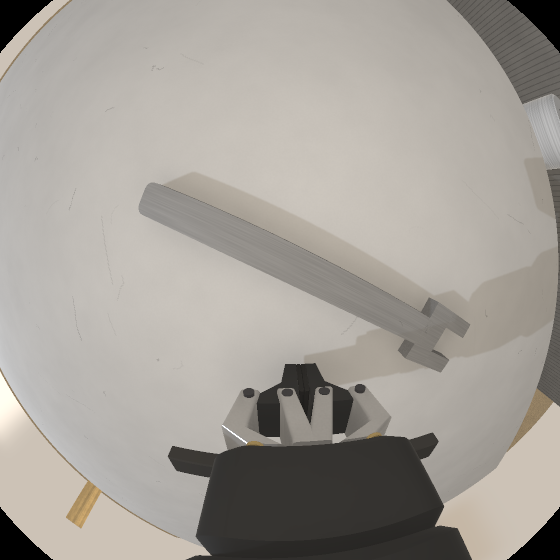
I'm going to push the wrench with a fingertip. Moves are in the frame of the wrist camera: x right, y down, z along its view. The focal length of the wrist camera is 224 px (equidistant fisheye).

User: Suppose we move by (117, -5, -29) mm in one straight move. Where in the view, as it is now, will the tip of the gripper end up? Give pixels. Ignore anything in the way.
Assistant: (500, 361)

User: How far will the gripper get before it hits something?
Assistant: All the way

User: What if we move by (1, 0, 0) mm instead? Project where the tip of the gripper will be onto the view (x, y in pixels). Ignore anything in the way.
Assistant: (302, 380)

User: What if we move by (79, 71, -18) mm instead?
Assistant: (417, 468)

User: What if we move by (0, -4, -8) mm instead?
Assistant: (301, 381)
